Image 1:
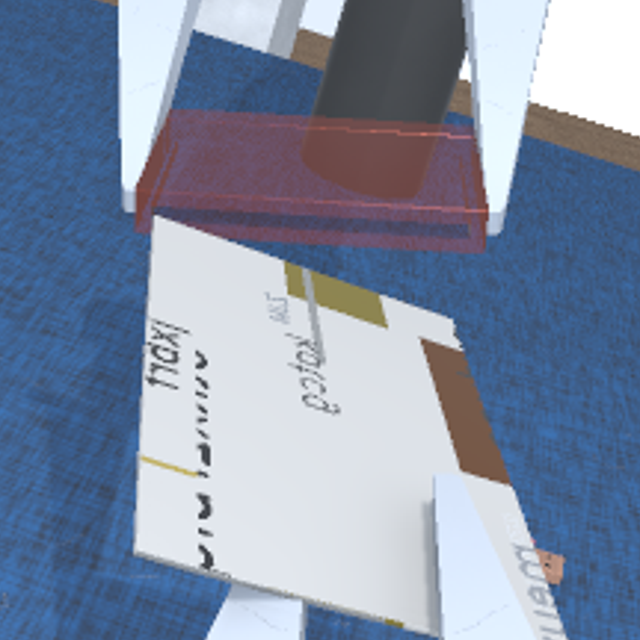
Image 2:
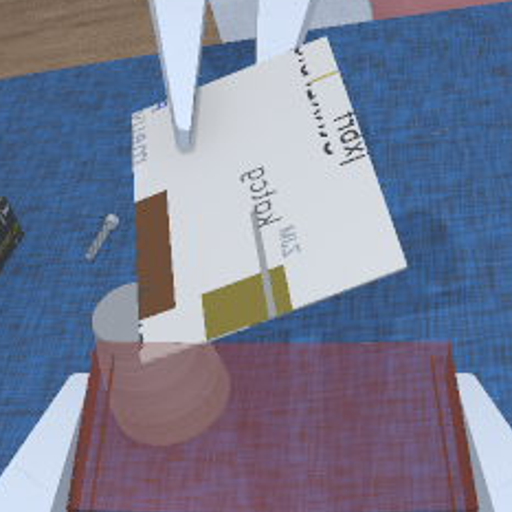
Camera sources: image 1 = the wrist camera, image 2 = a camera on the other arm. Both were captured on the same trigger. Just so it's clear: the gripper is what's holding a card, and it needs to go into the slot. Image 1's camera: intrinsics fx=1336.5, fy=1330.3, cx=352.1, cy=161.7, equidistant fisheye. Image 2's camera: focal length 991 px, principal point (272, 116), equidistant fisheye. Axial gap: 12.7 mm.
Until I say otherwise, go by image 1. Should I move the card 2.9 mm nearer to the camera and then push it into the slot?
Not yet. Tilt the card's back end 7° to the left, pivoting on its leading end. Twist it 21° anticlockwise, as seen from its back end. Then make that move, and guide it straight in.
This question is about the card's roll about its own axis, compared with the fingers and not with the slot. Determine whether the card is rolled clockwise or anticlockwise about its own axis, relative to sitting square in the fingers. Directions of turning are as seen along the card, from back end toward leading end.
Clockwise
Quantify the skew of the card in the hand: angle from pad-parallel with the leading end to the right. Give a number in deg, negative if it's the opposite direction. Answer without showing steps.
-7
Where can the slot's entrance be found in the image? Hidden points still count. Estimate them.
(310, 223)
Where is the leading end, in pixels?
(306, 270)
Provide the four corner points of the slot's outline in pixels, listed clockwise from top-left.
(150, 205), (471, 225), (470, 239), (150, 220)
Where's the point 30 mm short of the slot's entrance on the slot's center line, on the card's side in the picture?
(300, 303)
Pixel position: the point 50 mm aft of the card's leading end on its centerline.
(335, 439)
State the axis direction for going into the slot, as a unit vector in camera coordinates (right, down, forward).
[0.02, -0.37, 0.93]
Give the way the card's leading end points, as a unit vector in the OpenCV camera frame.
[-0.11, -0.38, 0.92]
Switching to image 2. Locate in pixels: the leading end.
(271, 318)
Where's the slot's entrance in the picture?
(272, 358)
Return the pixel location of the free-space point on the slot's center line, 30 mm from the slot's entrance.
(272, 245)
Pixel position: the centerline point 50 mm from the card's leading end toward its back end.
(243, 159)
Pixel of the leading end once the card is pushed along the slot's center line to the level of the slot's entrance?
(271, 369)
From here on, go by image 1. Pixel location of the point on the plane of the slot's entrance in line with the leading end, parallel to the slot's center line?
(310, 238)
